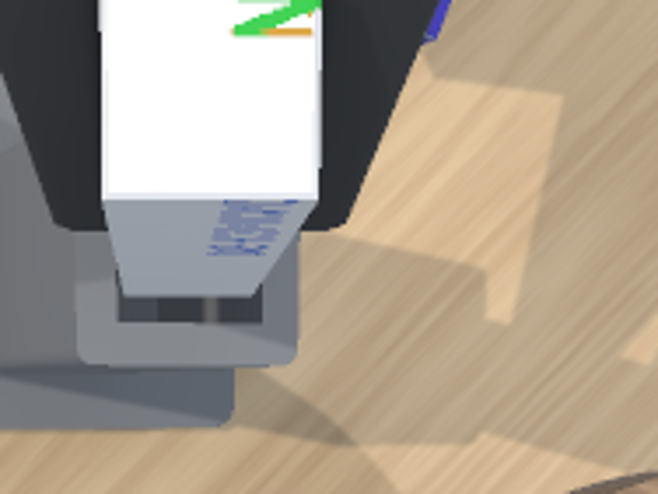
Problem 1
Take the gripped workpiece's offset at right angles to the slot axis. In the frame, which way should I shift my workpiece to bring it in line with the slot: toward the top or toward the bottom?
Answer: bottom

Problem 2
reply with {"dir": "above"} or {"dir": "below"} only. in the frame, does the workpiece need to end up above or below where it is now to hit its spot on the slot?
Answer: {"dir": "below"}

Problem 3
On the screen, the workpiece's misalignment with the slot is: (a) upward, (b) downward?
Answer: (a) upward

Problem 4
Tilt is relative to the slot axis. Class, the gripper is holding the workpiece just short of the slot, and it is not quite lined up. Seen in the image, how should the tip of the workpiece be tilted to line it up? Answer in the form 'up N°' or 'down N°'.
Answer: up 6°

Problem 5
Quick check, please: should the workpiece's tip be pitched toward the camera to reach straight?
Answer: Yes

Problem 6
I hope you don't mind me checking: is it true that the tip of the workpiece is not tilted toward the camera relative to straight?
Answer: Yes

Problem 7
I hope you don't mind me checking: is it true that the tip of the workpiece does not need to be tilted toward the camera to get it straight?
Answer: No

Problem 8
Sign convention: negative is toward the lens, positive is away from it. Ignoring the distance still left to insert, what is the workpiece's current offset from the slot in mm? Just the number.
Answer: -3.2

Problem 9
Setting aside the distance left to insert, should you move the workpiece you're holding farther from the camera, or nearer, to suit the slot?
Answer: Farther
